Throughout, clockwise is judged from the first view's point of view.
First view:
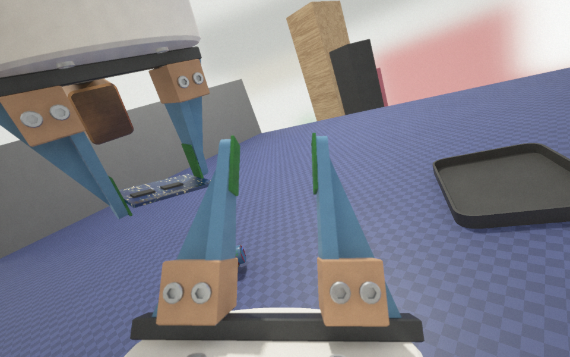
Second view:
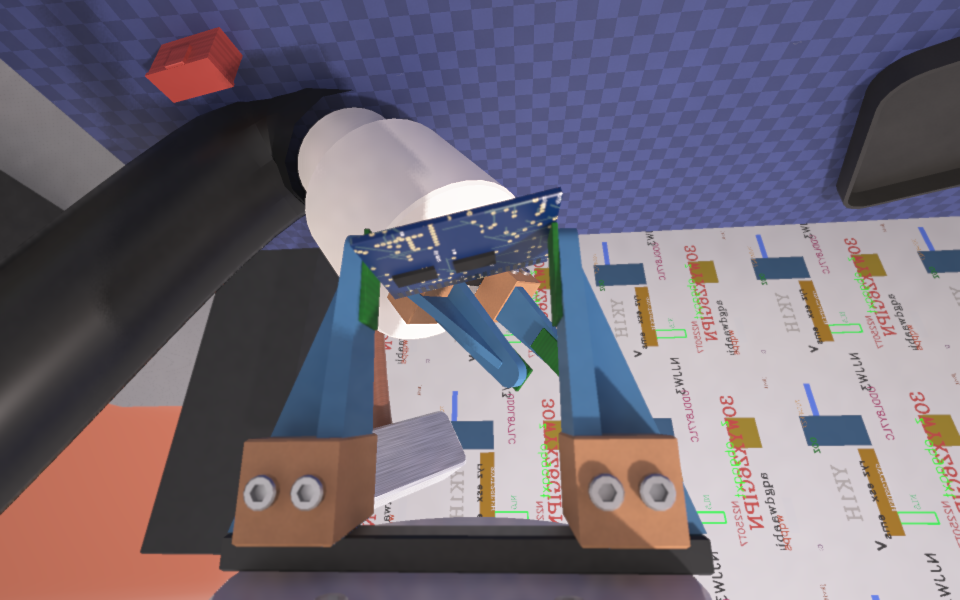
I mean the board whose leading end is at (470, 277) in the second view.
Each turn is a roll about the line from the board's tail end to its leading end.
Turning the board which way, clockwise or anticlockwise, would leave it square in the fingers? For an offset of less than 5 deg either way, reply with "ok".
Anticlockwise
